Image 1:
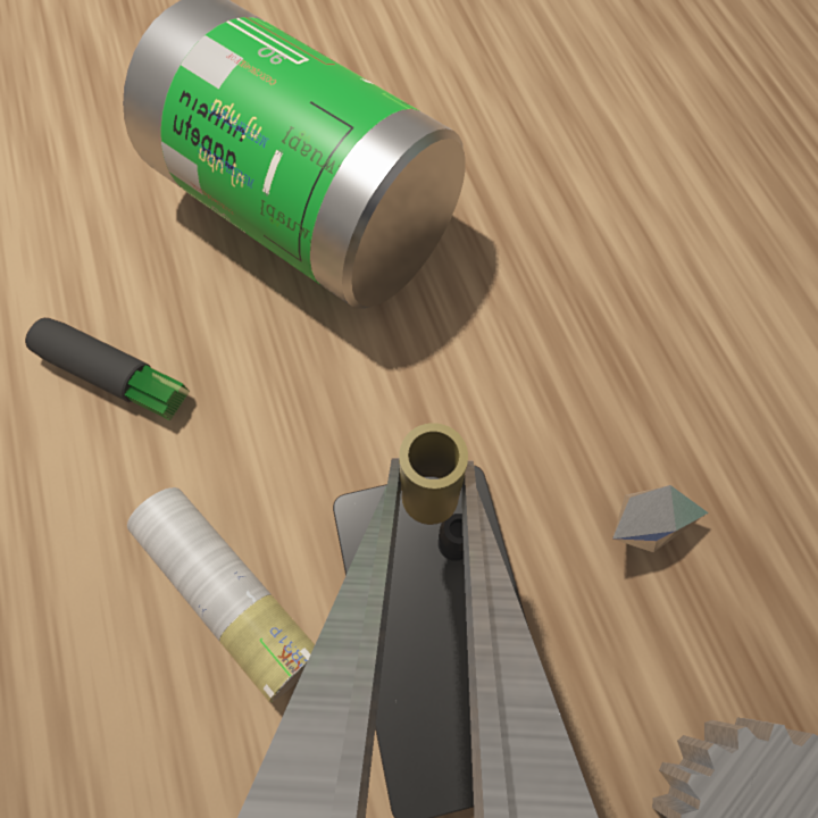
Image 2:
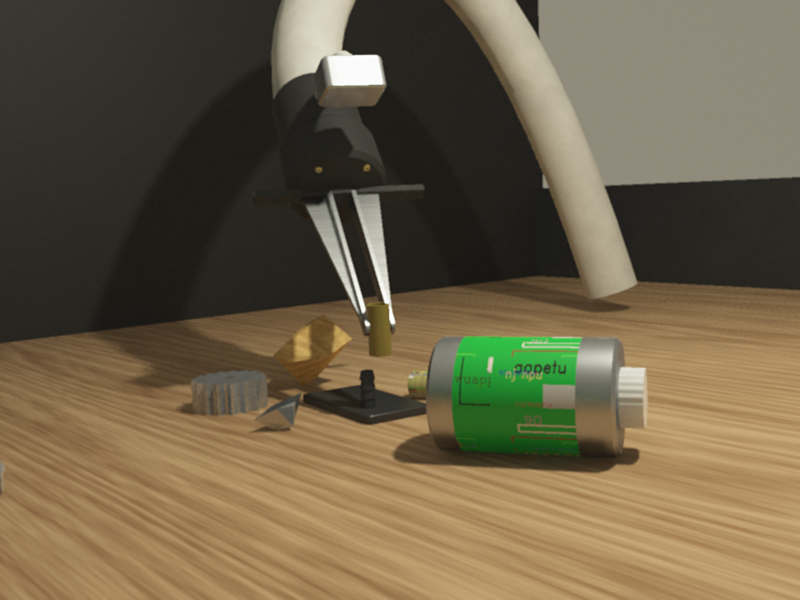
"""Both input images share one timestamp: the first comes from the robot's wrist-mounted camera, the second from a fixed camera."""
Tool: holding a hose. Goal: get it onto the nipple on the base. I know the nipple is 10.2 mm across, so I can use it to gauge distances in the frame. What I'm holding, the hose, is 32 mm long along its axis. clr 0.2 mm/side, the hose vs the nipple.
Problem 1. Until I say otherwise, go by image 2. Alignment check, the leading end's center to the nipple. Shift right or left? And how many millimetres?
left, 9.0 mm
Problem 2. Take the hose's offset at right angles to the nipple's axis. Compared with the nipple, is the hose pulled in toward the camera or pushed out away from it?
Pulled in
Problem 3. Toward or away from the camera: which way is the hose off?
Toward the camera
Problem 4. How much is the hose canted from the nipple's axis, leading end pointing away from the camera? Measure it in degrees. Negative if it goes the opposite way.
2.2
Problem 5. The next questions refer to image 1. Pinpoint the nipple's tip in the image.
(459, 528)
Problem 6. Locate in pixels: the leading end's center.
(430, 497)
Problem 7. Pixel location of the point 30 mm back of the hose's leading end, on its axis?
(433, 457)
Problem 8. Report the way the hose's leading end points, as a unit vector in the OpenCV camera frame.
[0.01, 0.40, 0.92]
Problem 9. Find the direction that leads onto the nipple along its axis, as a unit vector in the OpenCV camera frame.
[0.02, 0.36, 0.93]
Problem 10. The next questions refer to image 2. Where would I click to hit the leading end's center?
(380, 354)
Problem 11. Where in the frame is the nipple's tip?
(366, 370)
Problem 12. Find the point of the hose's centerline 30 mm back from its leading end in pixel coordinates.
(378, 307)
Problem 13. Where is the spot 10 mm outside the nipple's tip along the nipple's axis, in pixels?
(366, 354)
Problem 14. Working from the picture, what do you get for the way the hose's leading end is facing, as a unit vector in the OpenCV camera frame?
[0.04, 0.99, 0.14]
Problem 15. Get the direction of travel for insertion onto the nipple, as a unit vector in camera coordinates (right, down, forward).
[0.04, 0.99, 0.10]
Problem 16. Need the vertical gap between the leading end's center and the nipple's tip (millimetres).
10.4 mm
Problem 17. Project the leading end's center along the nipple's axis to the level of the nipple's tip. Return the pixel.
(381, 370)
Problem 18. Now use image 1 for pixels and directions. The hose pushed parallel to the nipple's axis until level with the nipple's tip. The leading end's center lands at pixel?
(429, 506)
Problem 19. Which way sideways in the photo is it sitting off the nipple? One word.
left
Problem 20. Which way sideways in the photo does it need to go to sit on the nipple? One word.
right
